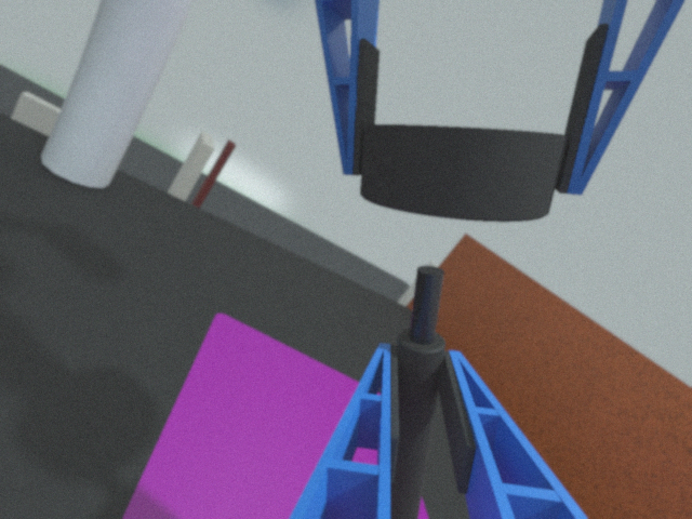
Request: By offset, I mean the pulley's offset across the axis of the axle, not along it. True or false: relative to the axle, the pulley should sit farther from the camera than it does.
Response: False
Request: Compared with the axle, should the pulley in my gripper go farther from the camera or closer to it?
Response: It should go closer to the camera.
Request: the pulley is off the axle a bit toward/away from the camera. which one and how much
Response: away, 17.9 mm
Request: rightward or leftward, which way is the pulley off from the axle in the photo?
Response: rightward
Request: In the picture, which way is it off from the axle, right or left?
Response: right
